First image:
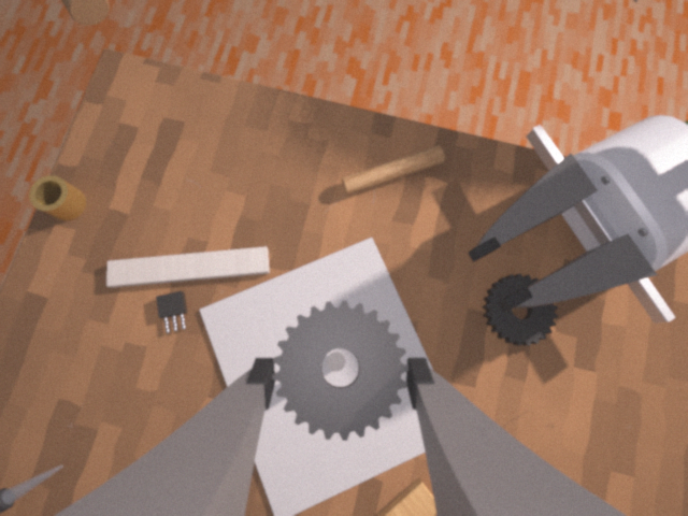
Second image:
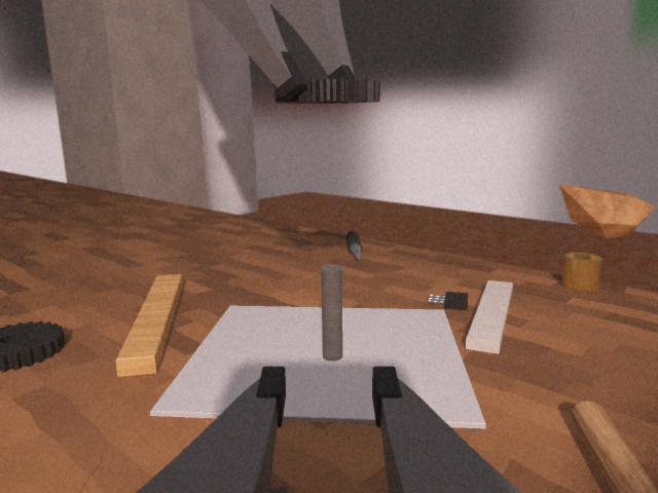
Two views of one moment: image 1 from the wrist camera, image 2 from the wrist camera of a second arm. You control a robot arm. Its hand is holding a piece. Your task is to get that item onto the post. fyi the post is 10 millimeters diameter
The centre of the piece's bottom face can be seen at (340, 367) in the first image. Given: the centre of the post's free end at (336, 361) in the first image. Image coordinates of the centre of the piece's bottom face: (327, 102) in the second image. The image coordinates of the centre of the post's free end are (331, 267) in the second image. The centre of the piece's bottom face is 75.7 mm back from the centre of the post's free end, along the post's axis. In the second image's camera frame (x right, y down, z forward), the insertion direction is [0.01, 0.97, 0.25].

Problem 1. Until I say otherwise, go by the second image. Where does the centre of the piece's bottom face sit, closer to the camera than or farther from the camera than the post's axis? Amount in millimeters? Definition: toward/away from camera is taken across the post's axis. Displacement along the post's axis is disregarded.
Closer, 1 mm
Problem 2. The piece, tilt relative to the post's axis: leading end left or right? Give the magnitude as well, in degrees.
0.0 degrees
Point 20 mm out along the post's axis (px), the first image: (336, 362)
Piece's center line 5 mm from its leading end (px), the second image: (327, 90)
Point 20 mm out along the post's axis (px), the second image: (331, 226)
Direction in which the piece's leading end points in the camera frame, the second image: [0.01, 0.97, 0.25]
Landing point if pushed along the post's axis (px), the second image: (329, 268)
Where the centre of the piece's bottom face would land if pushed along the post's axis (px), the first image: (338, 362)
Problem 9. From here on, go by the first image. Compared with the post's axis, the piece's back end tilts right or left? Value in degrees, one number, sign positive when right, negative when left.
0.0
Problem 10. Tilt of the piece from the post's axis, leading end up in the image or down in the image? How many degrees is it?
0.0 degrees
